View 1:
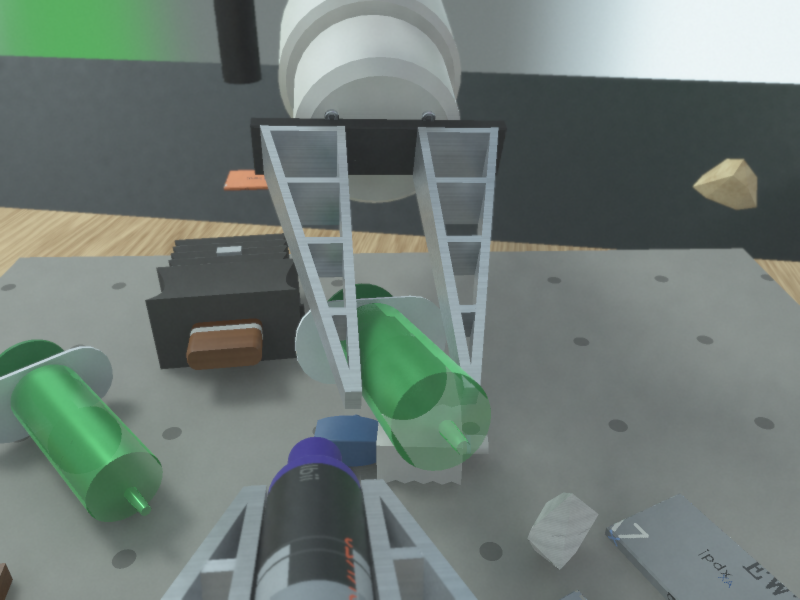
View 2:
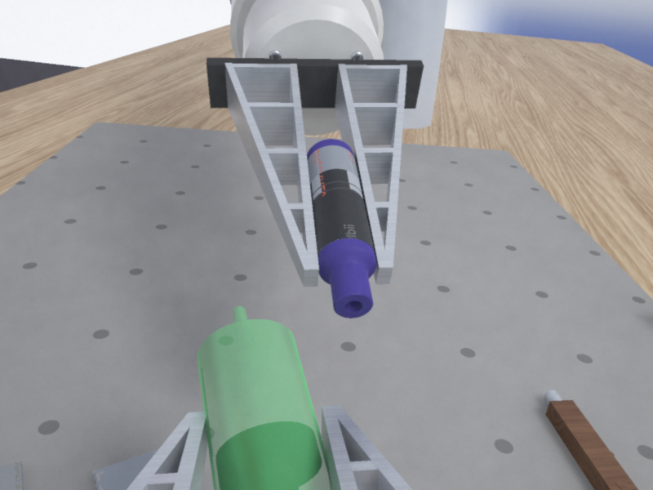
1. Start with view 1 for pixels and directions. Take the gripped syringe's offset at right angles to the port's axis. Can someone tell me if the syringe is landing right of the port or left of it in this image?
It's landing right of it.
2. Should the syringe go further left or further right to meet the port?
left
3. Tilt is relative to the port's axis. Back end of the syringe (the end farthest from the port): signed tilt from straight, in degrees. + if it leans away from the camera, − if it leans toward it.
-3°
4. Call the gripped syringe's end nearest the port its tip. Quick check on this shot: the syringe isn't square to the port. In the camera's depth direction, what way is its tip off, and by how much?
Away from the camera, 3°
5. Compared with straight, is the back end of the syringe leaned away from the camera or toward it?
Toward the camera
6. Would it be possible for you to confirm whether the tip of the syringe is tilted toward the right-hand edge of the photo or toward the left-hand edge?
It is tilted toward the right-hand edge.
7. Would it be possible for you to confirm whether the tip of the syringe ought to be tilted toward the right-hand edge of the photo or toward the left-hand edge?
It ought to be tilted toward the left-hand edge.
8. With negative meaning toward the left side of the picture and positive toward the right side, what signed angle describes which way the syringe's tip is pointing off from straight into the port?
+9°
